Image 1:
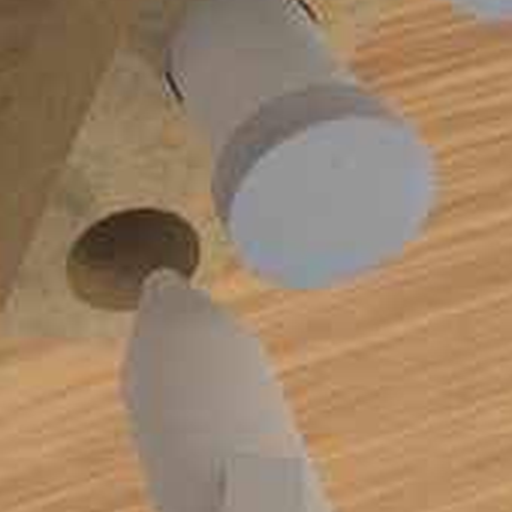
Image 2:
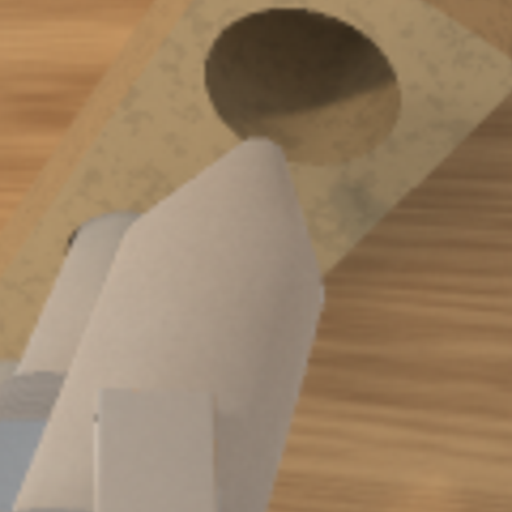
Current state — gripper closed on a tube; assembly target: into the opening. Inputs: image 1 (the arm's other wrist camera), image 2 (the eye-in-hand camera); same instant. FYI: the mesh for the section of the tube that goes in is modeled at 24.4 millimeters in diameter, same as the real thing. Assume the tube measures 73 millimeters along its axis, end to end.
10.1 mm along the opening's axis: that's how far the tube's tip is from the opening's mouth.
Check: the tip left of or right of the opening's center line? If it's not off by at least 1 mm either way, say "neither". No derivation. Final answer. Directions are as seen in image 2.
left
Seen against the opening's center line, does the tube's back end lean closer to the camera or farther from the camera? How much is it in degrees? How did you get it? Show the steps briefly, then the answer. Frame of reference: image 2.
If it were straight, the tube would be seen about 43° from end-on
It's seen about 43° from end-on
Its back end leans 43 - 43 = 0°
Final answer: 0°
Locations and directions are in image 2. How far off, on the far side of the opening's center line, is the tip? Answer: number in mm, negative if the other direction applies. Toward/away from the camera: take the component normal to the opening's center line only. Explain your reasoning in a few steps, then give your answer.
Image 2: tip at (261, 156), opening at (301, 89)
Image 1: tip at (160, 281), opening at (133, 262)
Let g be the gap along the axis, d the offset away from image 2's camera, and s the offset to the right in image 2
s ≈ -2.2 mm
In image 2 it looks 9.5 mm out along the axis: 0.64 g + 0.77 d + 0.01 s = 9.5
In image 1 it looks 4.7 mm out along the axis: 0.69 g - 0.69 d - 0.24 s = 4.7
Solving: g = 10.1 mm, d = 4.0 mm
Final answer: 4.0
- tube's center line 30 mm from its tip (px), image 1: (204, 409)
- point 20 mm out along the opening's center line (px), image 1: (158, 338)
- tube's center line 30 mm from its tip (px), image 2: (203, 330)
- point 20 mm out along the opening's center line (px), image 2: (269, 192)
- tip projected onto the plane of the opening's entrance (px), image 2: (278, 106)
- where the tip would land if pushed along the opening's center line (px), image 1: (147, 245)
